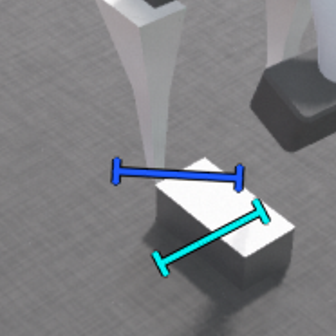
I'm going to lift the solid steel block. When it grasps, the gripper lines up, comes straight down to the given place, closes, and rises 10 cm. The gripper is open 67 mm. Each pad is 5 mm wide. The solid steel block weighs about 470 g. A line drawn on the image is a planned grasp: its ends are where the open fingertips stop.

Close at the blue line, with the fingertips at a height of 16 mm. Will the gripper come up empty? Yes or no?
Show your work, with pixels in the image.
Open fingertips: [116, 171] and [239, 178]
Way in: clear.
The fingers overlap it by 9 mm from their tips.
They meet a corner or a slope.
That's too steep for friction to hold.
Answer: Yes
